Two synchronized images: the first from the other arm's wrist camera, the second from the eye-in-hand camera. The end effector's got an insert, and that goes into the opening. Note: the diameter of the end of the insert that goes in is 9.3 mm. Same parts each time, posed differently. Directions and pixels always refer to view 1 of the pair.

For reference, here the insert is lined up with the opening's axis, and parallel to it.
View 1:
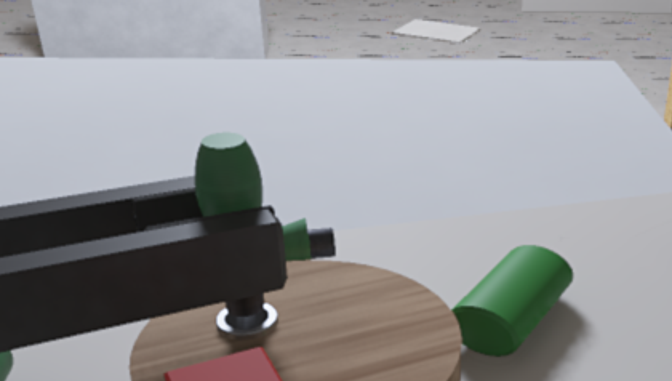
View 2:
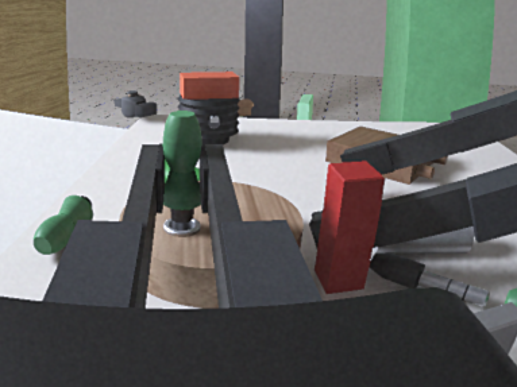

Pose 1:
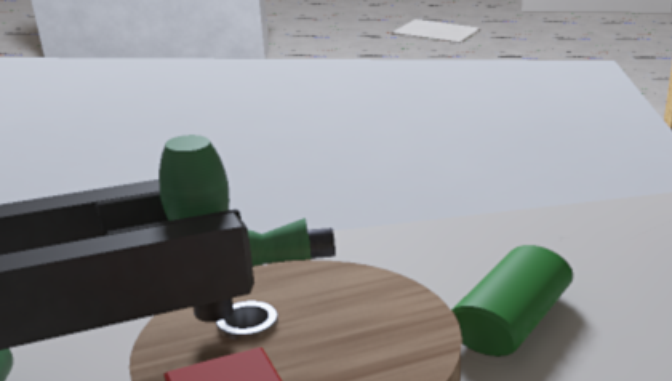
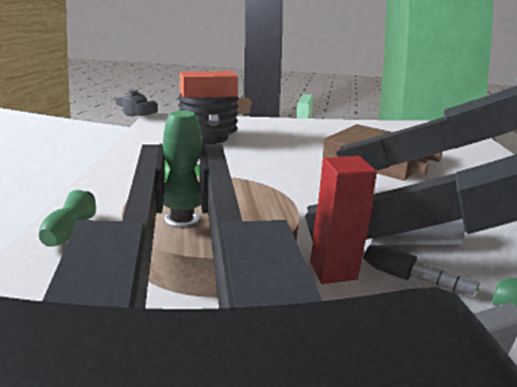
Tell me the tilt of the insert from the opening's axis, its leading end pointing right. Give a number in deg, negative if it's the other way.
0
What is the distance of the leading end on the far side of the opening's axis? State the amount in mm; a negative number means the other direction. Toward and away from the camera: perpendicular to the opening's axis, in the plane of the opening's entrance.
-1.2
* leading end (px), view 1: (214, 312)
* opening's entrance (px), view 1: (246, 316)

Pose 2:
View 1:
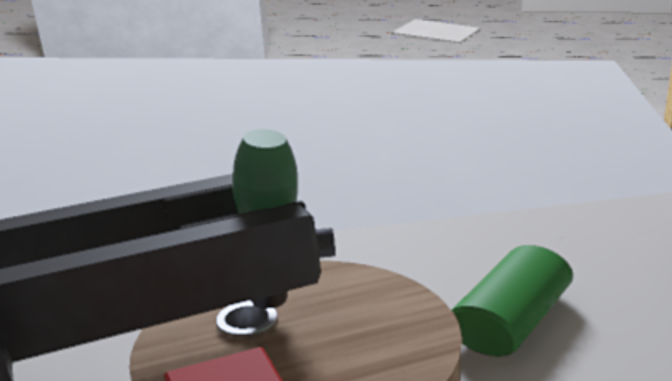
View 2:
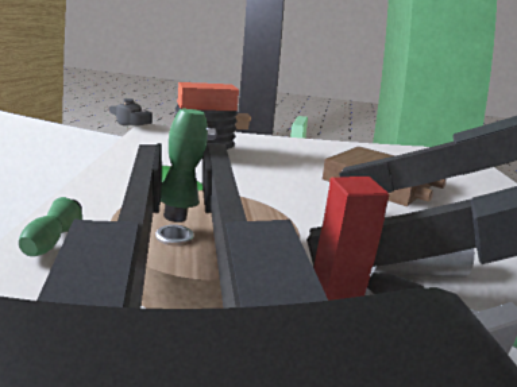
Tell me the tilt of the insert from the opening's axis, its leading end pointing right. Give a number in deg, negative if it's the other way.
-4
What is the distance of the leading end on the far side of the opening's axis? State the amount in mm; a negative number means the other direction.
1.6
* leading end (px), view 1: (268, 298)
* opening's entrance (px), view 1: (246, 316)

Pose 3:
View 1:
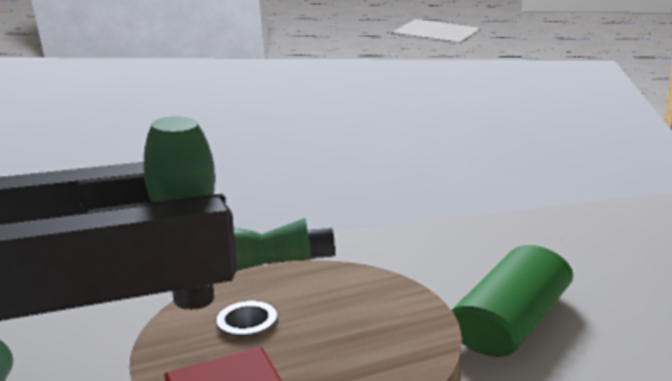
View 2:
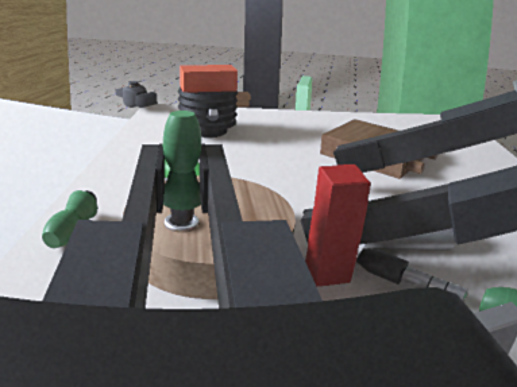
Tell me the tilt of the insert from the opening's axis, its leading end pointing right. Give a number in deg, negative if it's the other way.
-3
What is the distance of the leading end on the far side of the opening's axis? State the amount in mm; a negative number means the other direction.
-2.0
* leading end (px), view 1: (194, 300)
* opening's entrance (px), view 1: (246, 316)

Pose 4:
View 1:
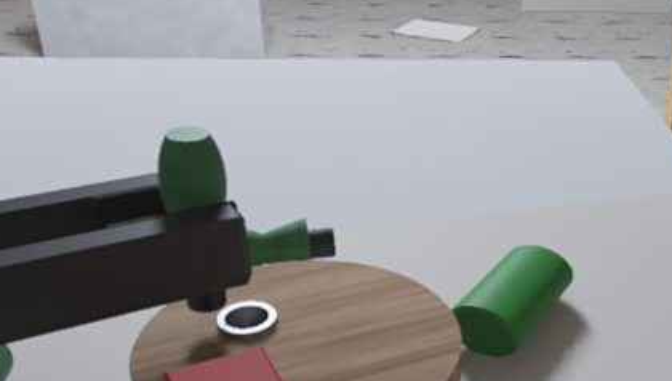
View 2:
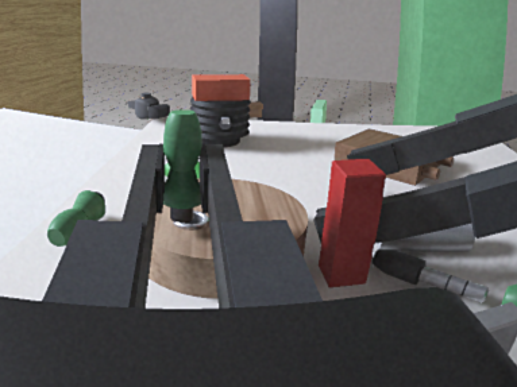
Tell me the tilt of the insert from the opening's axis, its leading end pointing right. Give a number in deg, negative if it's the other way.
-2
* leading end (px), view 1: (207, 303)
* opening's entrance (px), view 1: (246, 316)

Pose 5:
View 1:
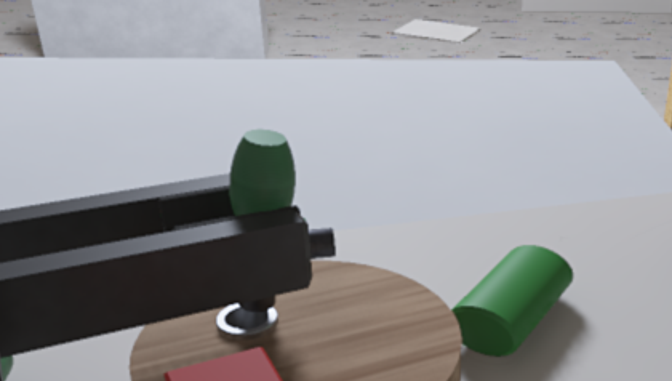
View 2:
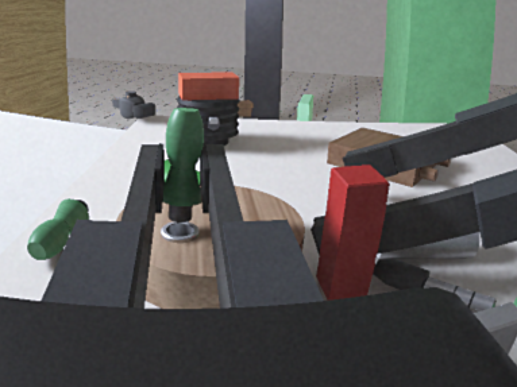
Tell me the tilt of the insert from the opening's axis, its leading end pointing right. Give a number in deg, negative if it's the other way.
-8
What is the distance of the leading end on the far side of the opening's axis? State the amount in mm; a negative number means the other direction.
0.6
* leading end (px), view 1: (256, 302)
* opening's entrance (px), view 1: (246, 316)
